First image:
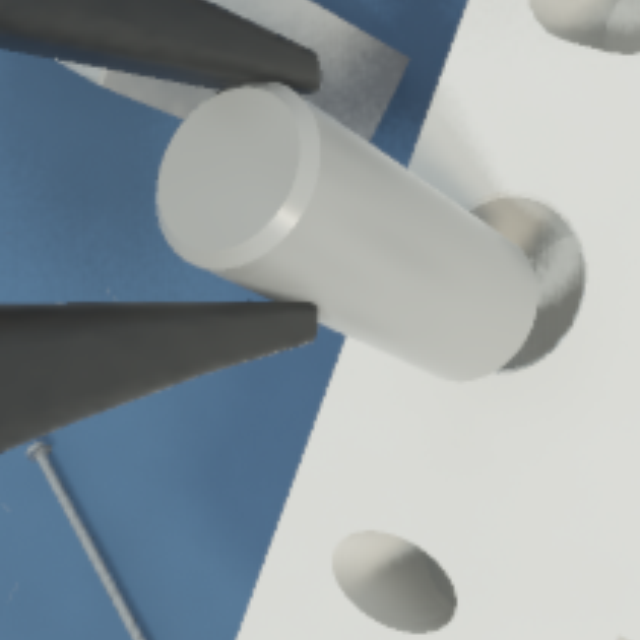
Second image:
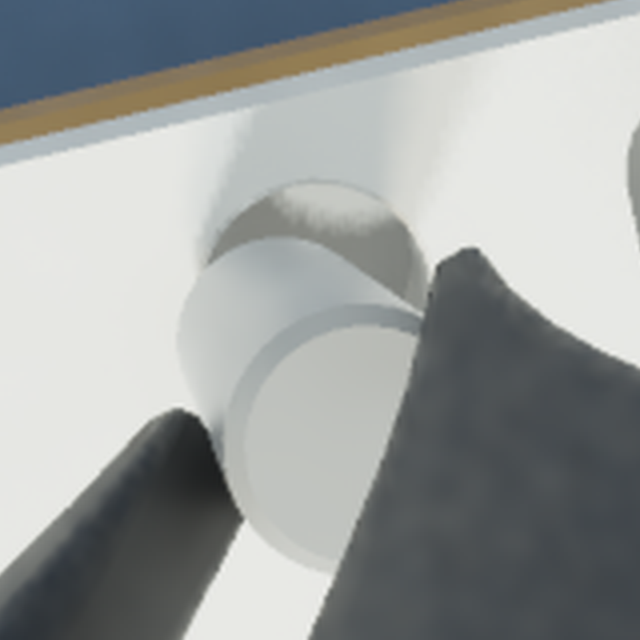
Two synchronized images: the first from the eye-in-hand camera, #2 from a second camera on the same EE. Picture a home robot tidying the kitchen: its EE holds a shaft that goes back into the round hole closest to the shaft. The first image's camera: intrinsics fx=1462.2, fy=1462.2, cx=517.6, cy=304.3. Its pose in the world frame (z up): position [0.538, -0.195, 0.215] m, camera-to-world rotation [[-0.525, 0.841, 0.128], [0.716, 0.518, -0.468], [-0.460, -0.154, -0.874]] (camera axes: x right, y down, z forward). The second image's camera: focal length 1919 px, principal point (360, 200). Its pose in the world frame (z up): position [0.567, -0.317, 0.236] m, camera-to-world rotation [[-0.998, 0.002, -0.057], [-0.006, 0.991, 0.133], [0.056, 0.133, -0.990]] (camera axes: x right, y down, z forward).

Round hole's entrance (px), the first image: (502, 281)
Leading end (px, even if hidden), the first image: (472, 308)
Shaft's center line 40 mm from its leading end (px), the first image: (281, 199)
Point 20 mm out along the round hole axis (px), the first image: (419, 252)
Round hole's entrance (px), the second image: (317, 299)
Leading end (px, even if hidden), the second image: (277, 337)
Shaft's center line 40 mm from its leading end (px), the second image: (344, 420)
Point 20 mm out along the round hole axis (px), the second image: (325, 343)
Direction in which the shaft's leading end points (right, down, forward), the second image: [-0.16, -0.08, 0.98]
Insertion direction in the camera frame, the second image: [-0.06, -0.13, 0.99]
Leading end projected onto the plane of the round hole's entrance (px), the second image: (276, 323)
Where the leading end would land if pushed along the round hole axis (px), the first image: (498, 316)
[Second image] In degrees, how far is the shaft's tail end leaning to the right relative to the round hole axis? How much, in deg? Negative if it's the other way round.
6
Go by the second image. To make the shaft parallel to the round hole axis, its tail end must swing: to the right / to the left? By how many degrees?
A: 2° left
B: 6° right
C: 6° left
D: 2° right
C
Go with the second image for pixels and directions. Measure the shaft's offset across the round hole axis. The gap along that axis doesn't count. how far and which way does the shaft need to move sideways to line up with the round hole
3.9 mm right
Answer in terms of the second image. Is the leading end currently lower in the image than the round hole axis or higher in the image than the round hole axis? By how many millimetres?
Lower, 2.2 mm
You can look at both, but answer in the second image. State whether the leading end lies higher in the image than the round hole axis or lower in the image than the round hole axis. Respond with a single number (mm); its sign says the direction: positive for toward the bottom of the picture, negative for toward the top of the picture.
2.2
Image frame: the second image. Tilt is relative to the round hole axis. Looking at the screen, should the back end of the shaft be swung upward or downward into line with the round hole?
downward
